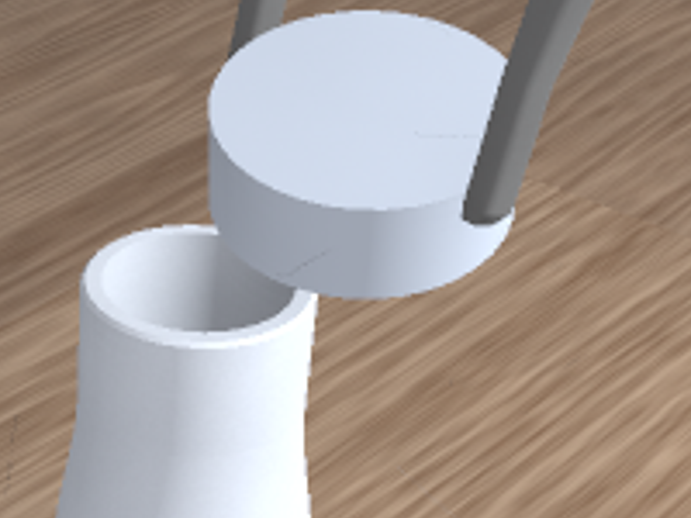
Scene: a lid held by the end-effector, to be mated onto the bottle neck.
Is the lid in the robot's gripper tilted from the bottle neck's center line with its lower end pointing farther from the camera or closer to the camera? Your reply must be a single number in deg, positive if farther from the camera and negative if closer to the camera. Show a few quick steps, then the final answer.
If it were straight, the lid would be seen about 63° from end-on
It's seen about 50° from end-on
Its back end leans 63 - 50 = 13° closer to the camera, so its lower end points farther from the camera
Answer: 13
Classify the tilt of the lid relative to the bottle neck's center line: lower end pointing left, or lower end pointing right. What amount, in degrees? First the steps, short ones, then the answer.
Lower end at [359, 195]
10 mm back along its center line: [364, 137]
If it were straight, that would be at [367, 128]
The difference has a component of 2.8 px left
At about 7.59 px/mm, that's 2.8 / 7.59 = 0.4 mm
Its back end leans asin(0.4 / 10) = 2° that way, so its lower end points right
Answer: right, 2°
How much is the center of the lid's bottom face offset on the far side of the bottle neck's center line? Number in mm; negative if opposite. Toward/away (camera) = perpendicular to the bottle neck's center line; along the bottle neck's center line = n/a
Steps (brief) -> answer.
Lower end at [359, 195], bottle neck at [198, 280]
Gap along the axis ≈ 18.0 mm
Pushed straight on, it lands at [345, 308]
Its miss has a component of 16.6 px closer to the camera
Scale that way ≈ 3.53 px/mm
Offset = 16.6 / 3.53 = 4.7 mm
Answer: -4.7
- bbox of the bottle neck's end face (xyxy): [85, 225, 313, 341]
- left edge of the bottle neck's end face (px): [85, 271]
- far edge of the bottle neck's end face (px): [207, 225]
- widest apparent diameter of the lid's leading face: 305 px
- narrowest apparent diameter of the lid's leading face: 198 px
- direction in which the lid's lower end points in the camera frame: [0.08, 0.63, 0.77]
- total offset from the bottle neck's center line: 22.0 mm
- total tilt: 13°
